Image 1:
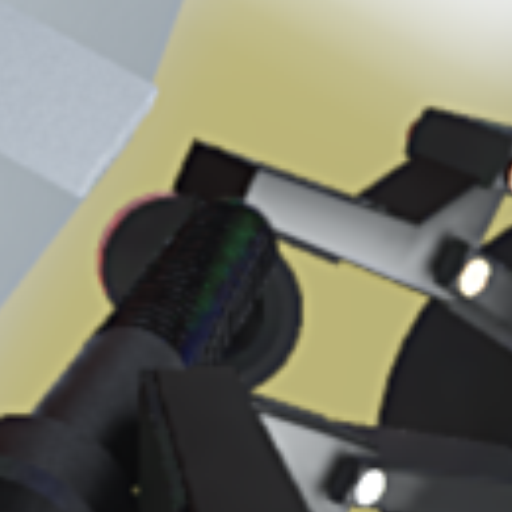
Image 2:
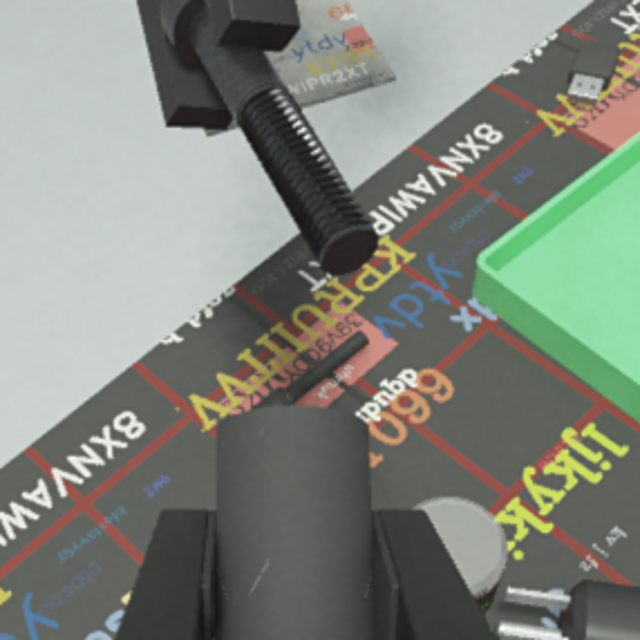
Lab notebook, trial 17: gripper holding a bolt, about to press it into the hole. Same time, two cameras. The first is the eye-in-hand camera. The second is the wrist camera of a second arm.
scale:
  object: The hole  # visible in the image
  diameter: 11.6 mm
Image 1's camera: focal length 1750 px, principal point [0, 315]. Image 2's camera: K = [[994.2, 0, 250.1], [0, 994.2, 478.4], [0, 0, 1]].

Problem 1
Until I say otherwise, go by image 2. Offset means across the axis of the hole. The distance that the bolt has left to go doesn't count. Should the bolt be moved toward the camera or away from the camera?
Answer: toward the camera
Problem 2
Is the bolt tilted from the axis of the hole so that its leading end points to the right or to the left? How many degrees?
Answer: 23° right
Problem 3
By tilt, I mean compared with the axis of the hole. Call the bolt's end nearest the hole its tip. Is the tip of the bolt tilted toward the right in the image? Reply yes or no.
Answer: yes
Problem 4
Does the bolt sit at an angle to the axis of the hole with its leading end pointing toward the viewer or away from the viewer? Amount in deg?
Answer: 14° toward
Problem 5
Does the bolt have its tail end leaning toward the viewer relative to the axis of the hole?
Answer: No
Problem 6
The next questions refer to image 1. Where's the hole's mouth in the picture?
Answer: [217, 313]
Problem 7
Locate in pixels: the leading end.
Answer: [230, 243]
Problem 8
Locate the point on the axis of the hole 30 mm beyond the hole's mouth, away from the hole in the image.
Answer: [263, 361]
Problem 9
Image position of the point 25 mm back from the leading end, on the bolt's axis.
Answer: [158, 344]
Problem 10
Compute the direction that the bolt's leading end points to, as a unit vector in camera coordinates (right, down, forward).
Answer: [0.36, -0.38, 0.86]
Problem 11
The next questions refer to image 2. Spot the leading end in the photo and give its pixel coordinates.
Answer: [350, 252]
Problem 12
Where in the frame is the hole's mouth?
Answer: [292, 429]
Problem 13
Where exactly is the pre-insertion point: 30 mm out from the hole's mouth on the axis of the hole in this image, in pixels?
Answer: [290, 222]
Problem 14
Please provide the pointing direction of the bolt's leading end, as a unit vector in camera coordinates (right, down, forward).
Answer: [0.37, 0.80, -0.46]
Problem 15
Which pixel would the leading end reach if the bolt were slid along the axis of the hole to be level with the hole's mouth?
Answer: [355, 446]
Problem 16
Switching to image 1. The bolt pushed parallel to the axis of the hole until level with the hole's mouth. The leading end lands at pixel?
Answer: [189, 213]
